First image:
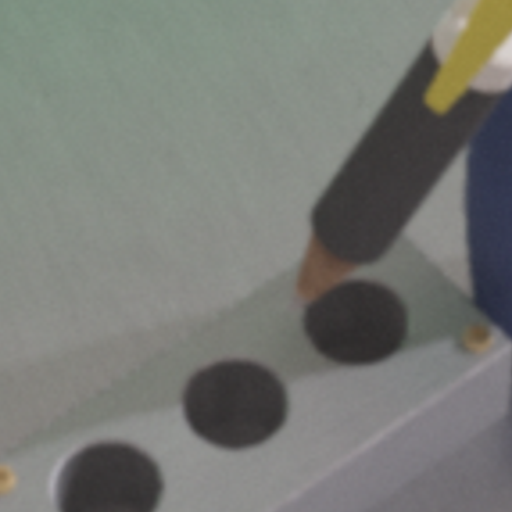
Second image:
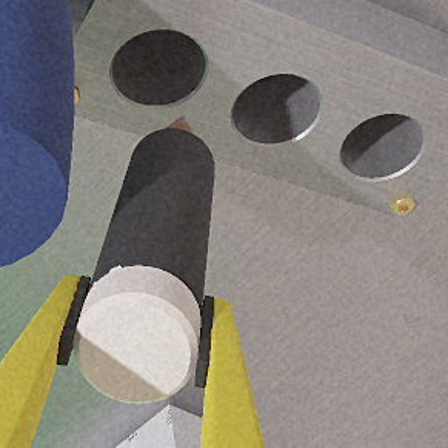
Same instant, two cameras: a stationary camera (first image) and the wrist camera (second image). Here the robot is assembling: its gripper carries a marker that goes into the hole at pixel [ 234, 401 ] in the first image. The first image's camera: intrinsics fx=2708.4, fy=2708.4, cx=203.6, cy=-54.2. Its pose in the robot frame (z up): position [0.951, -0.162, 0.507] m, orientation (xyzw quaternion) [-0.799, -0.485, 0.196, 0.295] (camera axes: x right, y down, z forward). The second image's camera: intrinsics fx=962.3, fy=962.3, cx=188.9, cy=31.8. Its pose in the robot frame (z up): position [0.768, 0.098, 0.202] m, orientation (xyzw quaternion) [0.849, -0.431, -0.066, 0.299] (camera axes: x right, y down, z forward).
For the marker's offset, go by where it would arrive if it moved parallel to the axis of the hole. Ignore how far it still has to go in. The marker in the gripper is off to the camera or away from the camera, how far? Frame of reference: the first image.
Away from the camera, 20.3 mm.

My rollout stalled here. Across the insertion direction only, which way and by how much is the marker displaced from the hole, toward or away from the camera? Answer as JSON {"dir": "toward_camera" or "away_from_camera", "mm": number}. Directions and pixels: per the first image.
{"dir": "away_from_camera", "mm": 20.3}

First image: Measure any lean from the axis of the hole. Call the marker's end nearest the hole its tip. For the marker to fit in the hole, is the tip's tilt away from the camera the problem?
No

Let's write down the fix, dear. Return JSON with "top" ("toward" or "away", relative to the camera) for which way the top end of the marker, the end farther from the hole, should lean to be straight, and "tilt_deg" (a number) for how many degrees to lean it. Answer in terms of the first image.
{"top": "toward", "tilt_deg": 2}

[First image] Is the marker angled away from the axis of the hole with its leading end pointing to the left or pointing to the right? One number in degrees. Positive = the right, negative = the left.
-23

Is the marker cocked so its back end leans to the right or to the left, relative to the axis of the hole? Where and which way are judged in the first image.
Right
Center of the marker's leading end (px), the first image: (292, 309)
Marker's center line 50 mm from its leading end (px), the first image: (392, 169)
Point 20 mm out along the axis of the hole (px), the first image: (233, 348)
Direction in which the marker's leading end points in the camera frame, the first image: [-0.37, 0.64, 0.67]
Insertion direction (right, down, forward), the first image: [0.03, 0.66, 0.75]
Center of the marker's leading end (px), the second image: (182, 120)
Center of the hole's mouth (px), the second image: (277, 111)
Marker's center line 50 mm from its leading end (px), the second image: (163, 211)
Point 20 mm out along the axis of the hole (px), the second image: (296, 167)
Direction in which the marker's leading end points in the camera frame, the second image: [0.06, -0.25, 0.97]
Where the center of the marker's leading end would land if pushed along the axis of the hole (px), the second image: (180, 111)
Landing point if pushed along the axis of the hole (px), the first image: (292, 317)

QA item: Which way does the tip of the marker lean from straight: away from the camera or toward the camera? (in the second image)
The tip leans 23° away from the camera.
